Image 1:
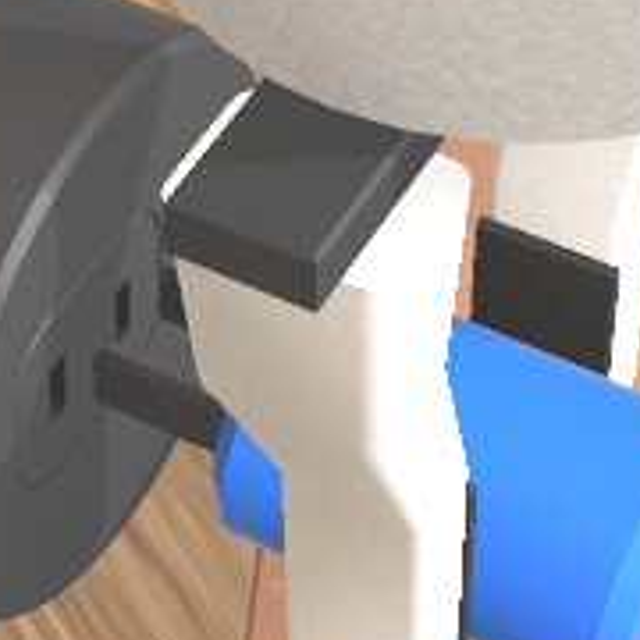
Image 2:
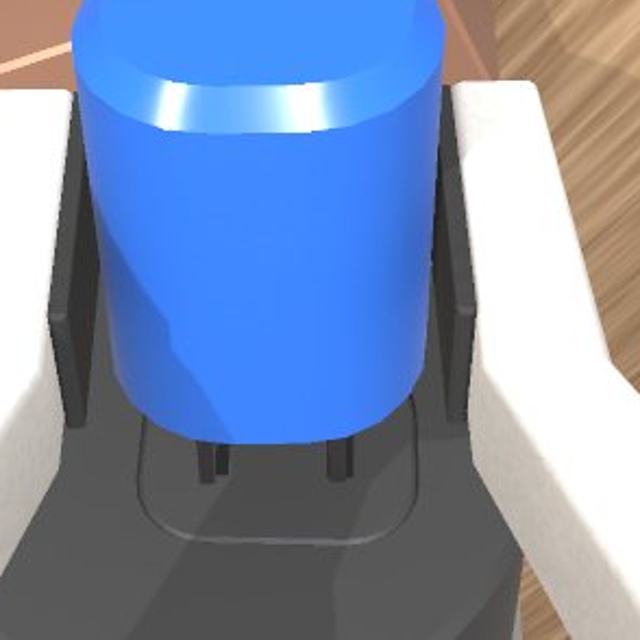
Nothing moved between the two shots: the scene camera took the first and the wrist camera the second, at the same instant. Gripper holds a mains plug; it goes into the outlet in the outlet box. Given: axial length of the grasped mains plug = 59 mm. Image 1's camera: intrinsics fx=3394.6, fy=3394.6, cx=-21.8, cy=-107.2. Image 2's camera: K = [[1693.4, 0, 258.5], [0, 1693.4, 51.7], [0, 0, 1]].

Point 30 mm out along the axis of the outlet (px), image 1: (357, 464)
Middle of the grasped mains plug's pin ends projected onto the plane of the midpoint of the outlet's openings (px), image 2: (273, 482)
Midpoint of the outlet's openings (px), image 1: (90, 349)
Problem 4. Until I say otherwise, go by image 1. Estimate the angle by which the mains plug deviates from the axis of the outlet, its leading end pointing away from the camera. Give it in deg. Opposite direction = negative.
-0.3
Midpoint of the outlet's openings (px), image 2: (278, 445)
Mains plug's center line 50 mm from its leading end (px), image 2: (259, 87)
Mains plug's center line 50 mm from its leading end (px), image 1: (594, 532)
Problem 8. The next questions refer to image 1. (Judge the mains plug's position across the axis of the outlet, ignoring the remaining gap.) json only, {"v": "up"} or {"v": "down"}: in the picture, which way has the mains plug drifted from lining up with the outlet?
{"v": "up"}
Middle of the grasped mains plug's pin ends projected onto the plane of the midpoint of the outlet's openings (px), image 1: (92, 315)
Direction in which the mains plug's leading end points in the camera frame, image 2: [0.03, 0.75, 0.66]
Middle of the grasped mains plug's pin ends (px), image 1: (129, 331)
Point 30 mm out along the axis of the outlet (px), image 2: (272, 251)
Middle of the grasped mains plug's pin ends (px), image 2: (272, 457)
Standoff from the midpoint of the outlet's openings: 4.2 mm
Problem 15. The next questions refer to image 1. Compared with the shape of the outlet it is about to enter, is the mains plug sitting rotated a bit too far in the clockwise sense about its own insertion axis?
No
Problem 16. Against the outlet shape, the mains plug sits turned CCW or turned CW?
CCW
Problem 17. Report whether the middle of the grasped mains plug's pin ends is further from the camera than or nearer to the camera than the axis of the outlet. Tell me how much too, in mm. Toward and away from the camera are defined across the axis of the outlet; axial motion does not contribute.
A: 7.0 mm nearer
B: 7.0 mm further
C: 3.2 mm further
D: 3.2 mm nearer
D
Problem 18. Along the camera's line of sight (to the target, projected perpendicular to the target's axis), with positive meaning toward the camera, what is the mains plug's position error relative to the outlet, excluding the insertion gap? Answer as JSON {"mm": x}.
{"mm": 3.2}
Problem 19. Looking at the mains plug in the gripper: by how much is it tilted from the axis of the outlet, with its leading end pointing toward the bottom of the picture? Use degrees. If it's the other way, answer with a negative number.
-0.2
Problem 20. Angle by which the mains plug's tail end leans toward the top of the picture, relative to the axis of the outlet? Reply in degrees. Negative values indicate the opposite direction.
-0.2
